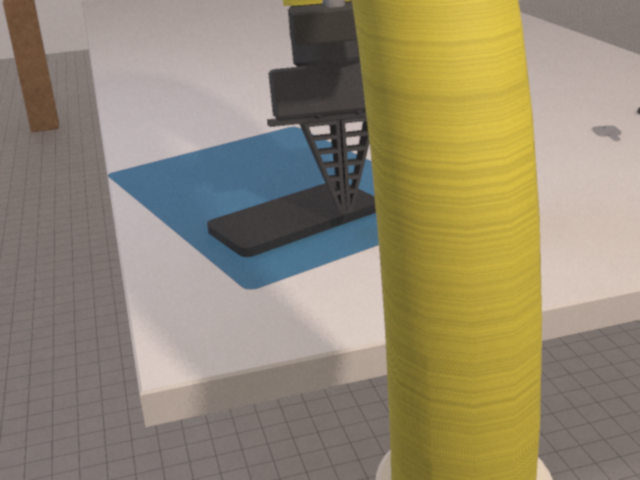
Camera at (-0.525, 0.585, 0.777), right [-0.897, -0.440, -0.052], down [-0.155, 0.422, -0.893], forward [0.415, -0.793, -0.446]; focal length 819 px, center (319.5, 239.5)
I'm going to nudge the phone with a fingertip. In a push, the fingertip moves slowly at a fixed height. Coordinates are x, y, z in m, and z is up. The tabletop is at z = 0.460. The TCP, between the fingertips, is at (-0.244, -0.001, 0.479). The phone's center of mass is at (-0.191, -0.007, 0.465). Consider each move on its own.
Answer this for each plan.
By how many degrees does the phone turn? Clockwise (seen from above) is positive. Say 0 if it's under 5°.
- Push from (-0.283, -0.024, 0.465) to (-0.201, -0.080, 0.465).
-38
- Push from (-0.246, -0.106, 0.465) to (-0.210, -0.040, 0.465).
0
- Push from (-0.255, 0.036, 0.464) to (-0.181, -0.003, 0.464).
26
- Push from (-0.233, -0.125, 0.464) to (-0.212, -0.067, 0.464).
0
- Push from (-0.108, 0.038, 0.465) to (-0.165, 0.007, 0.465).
-17
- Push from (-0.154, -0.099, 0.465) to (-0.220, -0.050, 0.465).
25
